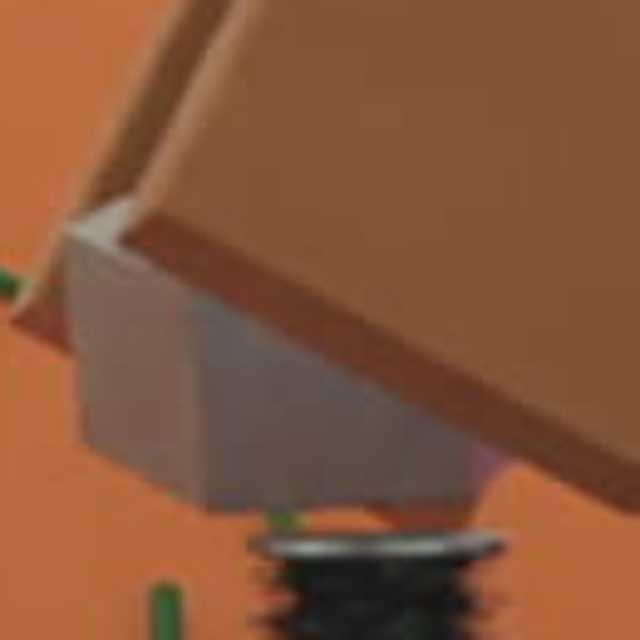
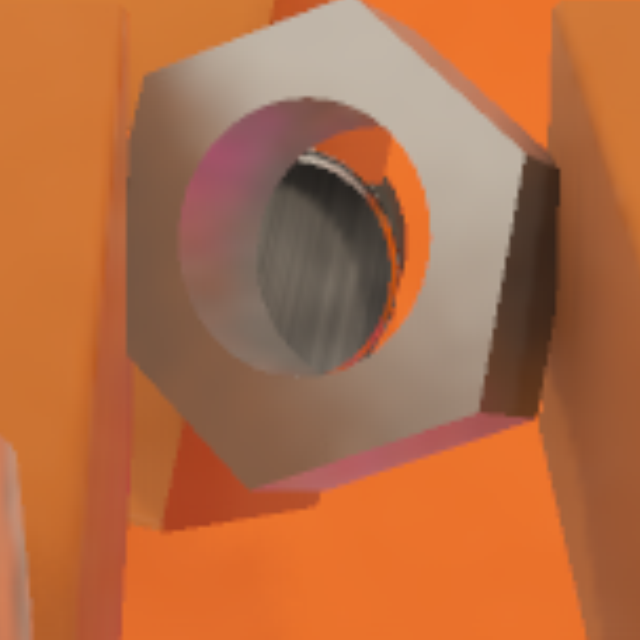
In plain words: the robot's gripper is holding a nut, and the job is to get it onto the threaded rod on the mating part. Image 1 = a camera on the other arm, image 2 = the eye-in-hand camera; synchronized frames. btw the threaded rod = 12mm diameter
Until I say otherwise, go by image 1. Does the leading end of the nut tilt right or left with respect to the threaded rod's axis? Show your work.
Leading end at [327, 433]
10 mm back along its center line: [314, 217]
If it were straight, that would be at [324, 210]
The difference has a component of 8.6 px left
At about 22.56 px/mm, that's 8.6 / 22.56 = 0.4 mm
Its tail end leans asin(0.4 / 10) = 2° that way, so its leading end points right
=> right
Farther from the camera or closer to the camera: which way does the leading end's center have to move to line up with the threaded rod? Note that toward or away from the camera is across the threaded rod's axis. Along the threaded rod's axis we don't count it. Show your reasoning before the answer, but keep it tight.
Leading end at [327, 433], threaded rod at [375, 531]
Gap along the axis ≈ 4.3 mm
Pushed straight on, it lands at [328, 530]
Its miss has a component of 2.3 px farther from the camera
Scale that way ≈ 0.57 px/mm
Offset = 2.3 / 0.57 = 4.0 mm
=> closer
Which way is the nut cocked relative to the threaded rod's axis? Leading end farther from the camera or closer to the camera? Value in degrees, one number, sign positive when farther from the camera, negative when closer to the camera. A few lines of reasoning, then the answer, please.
If it were straight, the nut would be seen about 91° from end-on
It's seen about 70° from end-on
Its tail end leans 91 - 70 = 21° closer to the camera, so its leading end points farther from the camera
=> 21
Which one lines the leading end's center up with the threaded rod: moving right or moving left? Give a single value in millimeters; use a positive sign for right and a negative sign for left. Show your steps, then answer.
Leading end at [327, 433], threaded rod at [375, 531]
Gap along the axis ≈ 4.3 mm
Pushed straight on, it lands at [328, 530]
Its miss has a component of 46.8 px left
Scale that way ≈ 22.89 px/mm
Offset = 46.8 / 22.89 = 2.0 mm
=> 2.0
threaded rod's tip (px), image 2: [285, 269]
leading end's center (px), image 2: [372, 254]
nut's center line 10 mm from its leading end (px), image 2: [303, 235]
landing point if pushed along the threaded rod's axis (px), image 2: [371, 250]
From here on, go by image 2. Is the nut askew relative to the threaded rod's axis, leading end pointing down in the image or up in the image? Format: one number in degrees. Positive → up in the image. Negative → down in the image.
-7
